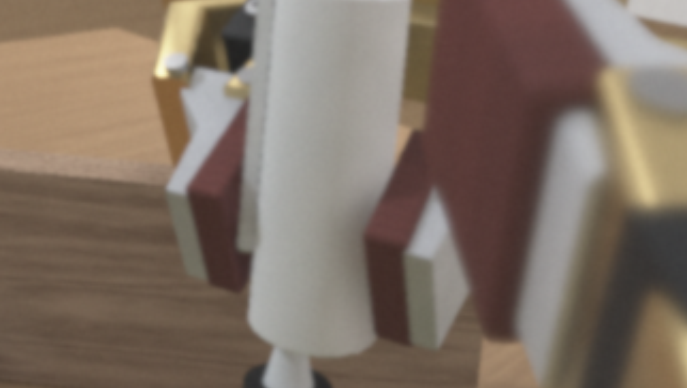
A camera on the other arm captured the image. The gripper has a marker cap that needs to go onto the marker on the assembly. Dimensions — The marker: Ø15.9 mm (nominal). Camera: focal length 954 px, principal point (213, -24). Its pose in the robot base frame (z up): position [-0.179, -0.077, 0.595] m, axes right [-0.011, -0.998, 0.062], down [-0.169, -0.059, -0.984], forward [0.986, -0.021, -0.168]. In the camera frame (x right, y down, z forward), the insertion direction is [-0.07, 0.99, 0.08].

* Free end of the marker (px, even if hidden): (291, 342)
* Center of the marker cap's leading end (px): (312, 325)
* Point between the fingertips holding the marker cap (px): (296, 267)
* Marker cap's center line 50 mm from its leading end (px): (341, 12)
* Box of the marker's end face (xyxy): [276, 335, 306, 349]
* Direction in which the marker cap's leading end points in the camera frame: [-0.08, 0.99, 0.12]
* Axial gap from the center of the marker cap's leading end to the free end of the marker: 3.8 mm
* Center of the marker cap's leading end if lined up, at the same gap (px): (293, 319)
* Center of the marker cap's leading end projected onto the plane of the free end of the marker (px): (310, 348)
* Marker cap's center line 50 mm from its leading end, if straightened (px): (338, 11)
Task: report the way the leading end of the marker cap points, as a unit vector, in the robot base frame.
[-0.05, 0.01, -1.00]
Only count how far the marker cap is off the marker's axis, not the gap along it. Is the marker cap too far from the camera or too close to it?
Too close to the camera, by 1.2 mm.
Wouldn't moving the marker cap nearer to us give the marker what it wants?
No
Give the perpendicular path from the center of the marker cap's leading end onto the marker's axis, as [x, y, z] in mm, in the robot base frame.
[1.6, 2.8, -0.1]
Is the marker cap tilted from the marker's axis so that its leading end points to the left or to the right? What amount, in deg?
0 degrees
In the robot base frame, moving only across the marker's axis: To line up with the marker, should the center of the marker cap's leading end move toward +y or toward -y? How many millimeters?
+y, 2.8 mm
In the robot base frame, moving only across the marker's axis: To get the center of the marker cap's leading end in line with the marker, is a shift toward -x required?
No
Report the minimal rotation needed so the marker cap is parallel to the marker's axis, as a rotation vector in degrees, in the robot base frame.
[0, 2, 0]
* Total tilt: 2 degrees
